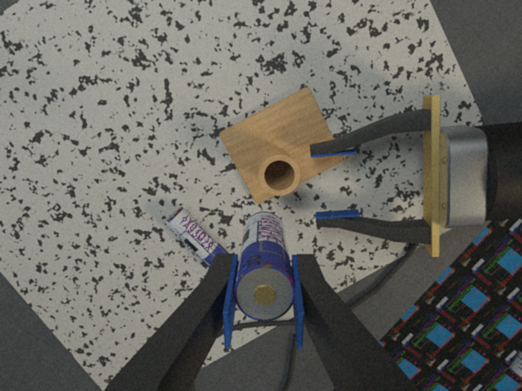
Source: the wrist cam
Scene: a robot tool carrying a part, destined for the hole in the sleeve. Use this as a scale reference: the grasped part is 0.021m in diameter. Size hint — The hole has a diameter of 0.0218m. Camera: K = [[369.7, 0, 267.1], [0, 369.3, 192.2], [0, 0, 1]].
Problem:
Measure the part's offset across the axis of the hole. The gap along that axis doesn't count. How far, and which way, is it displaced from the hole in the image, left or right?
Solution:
13 mm left
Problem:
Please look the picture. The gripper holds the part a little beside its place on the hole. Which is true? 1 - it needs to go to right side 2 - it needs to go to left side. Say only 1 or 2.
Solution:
1
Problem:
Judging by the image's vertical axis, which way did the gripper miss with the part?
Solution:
Down
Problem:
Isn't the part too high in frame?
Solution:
No
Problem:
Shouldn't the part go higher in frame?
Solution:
Yes
